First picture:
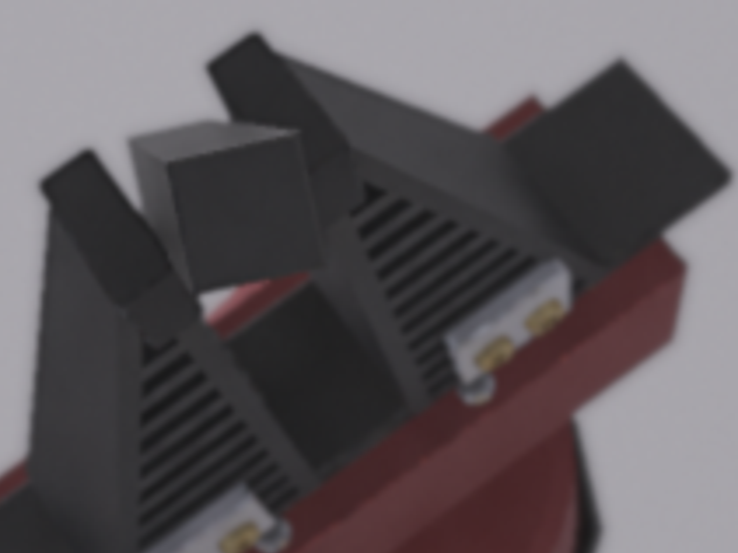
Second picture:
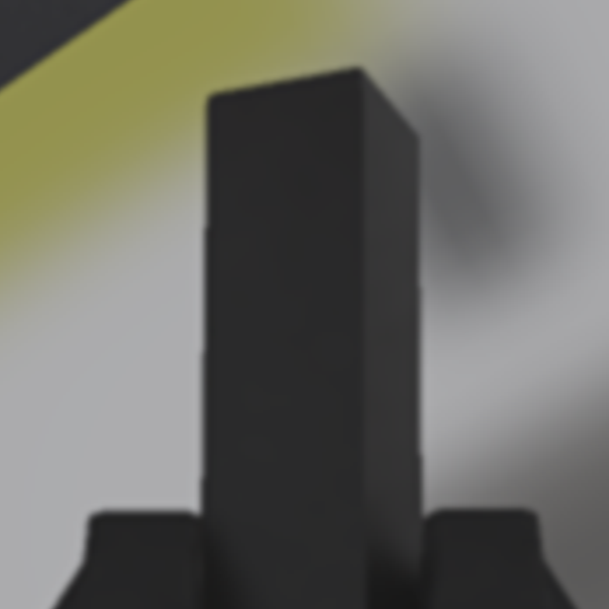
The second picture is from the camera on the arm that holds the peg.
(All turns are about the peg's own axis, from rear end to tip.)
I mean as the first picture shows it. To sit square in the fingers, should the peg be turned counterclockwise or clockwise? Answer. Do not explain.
counterclockwise
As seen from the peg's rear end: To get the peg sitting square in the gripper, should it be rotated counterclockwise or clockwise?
clockwise
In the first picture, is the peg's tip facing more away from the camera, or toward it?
toward
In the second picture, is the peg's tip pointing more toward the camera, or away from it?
away
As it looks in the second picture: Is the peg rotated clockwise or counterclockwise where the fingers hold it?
counterclockwise
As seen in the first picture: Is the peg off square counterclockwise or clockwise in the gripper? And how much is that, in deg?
23° clockwise
